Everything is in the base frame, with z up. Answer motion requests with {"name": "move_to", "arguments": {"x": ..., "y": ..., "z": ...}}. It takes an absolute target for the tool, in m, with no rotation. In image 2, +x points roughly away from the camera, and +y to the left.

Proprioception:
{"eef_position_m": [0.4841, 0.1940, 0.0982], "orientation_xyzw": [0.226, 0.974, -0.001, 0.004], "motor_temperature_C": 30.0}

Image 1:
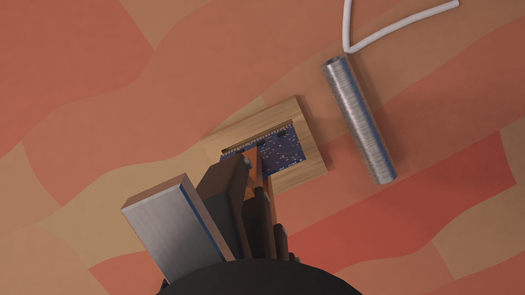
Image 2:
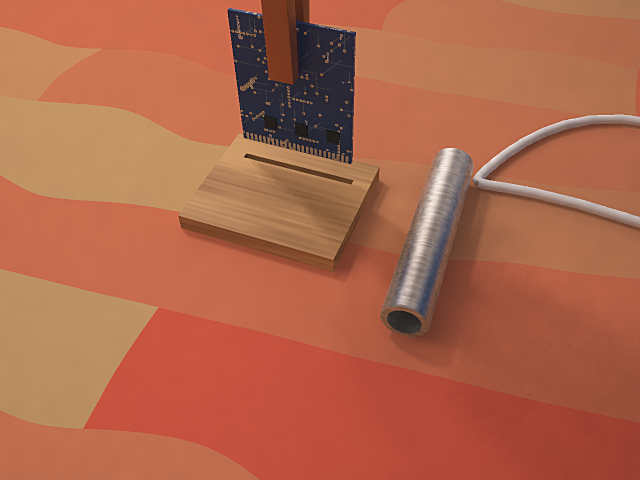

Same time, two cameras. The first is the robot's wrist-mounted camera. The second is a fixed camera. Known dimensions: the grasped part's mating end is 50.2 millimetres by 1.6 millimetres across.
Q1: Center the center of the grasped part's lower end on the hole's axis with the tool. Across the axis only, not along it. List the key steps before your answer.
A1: Now at [0.4841, 0.1940, 0.0982]
Move by [-0.0004, 0.0002, 0.0000]
x: 0.4841 - 0.0004 = 0.4837
y: 0.1940 + 0.0002 = 0.1942
z: 0.0982 + 0.0000 = 0.0982
=> {"name": "move_to", "arguments": {"x": 0.4837, "y": 0.1942, "z": 0.0982}}
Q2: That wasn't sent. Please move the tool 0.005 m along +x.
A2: {"name": "move_to", "arguments": {"x": 0.4891, "y": 0.1940, "z": 0.0982}}
